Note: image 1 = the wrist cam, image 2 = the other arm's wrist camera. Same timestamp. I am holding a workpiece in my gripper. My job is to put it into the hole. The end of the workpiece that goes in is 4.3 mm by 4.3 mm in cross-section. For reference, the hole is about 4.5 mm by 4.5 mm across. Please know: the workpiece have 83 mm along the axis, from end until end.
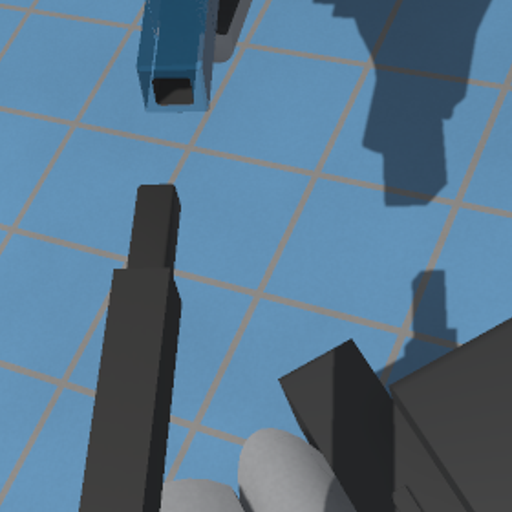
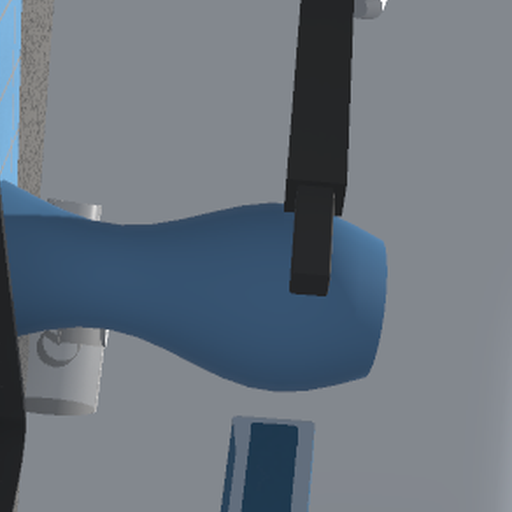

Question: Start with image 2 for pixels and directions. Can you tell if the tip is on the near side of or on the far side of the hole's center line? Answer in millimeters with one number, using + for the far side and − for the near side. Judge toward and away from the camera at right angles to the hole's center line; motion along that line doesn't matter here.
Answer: -0.4

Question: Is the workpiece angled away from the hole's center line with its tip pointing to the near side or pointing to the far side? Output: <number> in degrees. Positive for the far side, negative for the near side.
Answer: -1
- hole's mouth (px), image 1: [172, 91]
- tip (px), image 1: [159, 195]
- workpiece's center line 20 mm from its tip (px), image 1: [140, 351]
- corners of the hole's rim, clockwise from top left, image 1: [151, 78], [189, 77], [193, 104], [157, 105]
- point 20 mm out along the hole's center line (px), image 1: [157, 222]
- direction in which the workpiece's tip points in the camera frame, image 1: [0.08, -0.86, 0.50]
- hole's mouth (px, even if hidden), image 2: [274, 434]
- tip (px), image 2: [309, 284]
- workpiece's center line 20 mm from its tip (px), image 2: [317, 145]
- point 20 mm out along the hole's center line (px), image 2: [292, 268]
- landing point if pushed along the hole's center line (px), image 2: [295, 434]
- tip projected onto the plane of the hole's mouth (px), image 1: [173, 79]

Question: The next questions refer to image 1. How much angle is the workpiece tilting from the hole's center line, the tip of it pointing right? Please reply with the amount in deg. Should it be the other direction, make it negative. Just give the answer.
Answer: 0
